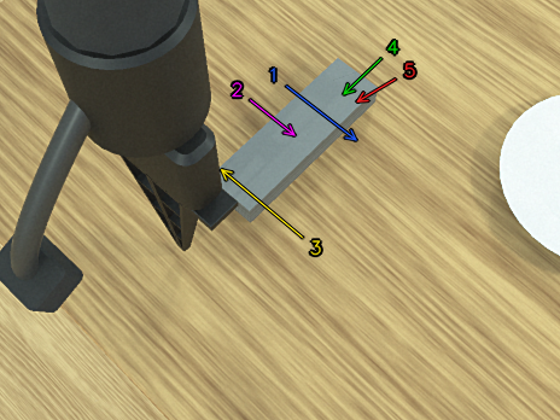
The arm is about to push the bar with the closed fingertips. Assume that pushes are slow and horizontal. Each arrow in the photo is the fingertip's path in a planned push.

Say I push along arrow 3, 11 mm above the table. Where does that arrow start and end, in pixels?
From (302, 237) to (221, 170)

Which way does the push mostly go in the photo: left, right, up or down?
left

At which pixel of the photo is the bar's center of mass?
(295, 137)

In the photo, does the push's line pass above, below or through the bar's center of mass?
Below it

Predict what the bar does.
It slides, and turns clockwise by about 30° (seen from above).
